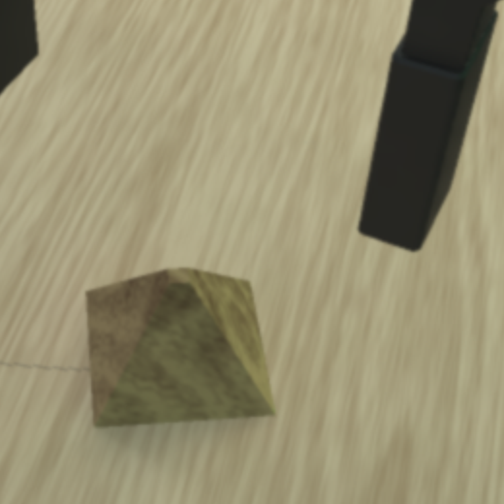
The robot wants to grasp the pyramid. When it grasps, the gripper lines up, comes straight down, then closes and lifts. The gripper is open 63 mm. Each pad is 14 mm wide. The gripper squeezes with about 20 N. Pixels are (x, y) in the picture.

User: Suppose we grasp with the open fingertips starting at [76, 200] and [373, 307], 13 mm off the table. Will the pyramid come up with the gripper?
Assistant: No.
